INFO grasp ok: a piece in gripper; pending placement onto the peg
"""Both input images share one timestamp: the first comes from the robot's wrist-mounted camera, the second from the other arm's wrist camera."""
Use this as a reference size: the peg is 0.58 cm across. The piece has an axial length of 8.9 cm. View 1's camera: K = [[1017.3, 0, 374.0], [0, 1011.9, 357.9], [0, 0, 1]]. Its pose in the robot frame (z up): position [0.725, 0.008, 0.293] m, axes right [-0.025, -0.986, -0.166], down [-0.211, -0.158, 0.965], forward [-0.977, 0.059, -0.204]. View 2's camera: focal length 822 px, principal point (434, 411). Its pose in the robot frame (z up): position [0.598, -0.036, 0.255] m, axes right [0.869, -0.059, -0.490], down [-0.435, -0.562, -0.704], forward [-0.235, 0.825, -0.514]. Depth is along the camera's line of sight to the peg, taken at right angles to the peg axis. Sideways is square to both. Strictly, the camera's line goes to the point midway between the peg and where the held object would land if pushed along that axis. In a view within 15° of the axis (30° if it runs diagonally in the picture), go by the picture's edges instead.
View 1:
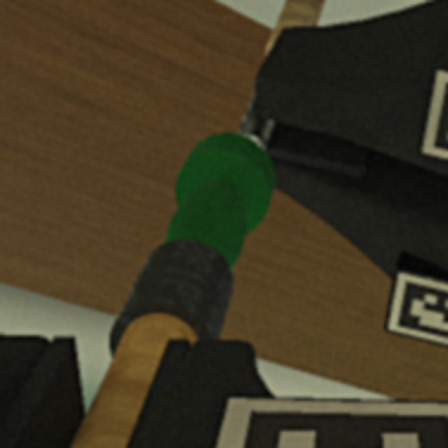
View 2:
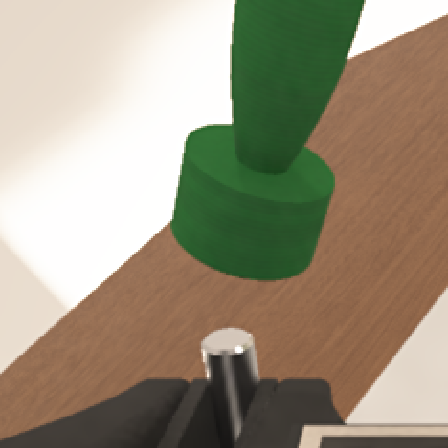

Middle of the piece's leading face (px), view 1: (230, 175)
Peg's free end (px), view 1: (248, 149)
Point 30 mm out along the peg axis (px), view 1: (203, 266)
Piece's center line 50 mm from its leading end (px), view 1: (176, 311)
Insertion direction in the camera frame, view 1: [0.15, -0.74, 0.66]
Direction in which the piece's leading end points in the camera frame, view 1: [0.01, -0.49, 0.87]
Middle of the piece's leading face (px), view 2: (243, 240)
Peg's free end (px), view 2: (227, 338)
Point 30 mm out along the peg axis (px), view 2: (180, 55)
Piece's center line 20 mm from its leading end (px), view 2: (287, 54)
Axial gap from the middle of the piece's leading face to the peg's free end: 11.7 mm
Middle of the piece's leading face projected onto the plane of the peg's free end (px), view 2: (257, 337)
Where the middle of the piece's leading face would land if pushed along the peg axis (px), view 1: (246, 133)
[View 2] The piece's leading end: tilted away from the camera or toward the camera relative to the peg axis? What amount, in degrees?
Away, 10.9°
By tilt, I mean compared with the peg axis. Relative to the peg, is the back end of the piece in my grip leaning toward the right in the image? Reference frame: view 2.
Yes
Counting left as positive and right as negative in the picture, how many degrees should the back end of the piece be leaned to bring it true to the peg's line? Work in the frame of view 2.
17.8°
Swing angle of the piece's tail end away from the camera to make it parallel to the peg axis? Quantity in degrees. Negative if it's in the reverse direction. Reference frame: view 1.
20.7
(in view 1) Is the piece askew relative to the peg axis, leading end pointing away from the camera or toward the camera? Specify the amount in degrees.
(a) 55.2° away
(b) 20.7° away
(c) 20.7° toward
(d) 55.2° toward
b
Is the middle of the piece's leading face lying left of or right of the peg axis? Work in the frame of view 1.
Left
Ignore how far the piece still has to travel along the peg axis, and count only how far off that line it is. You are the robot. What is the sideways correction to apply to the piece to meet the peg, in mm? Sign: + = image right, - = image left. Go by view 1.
+1.3 mm
